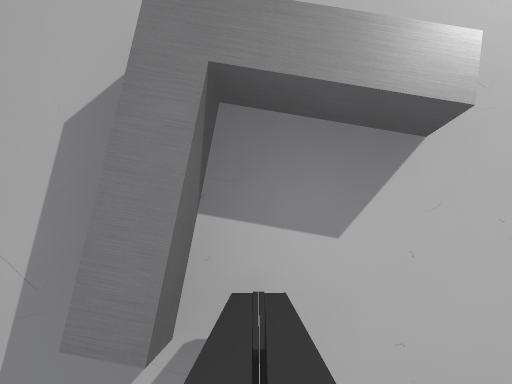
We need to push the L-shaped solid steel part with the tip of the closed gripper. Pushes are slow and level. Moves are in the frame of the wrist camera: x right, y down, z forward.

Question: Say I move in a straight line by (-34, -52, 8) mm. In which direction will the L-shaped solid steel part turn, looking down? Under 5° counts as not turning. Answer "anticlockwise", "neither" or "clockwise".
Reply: clockwise

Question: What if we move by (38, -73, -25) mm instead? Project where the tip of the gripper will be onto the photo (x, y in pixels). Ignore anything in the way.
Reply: (402, 61)
